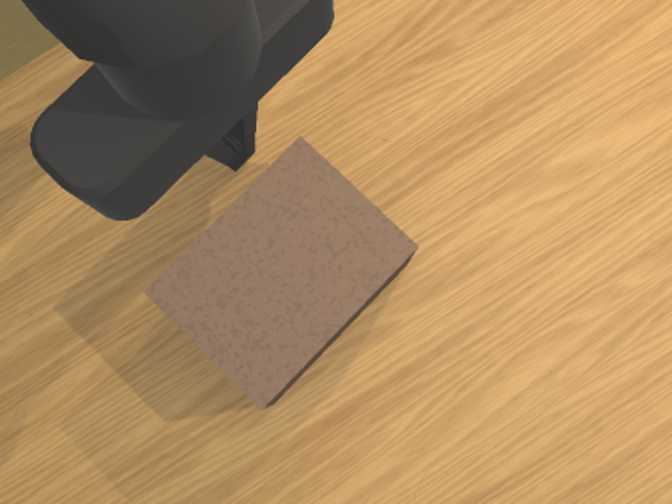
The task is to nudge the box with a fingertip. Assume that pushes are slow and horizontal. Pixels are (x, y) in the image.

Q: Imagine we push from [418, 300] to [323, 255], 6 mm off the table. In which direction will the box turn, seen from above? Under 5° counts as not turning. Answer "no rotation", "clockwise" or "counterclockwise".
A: counterclockwise
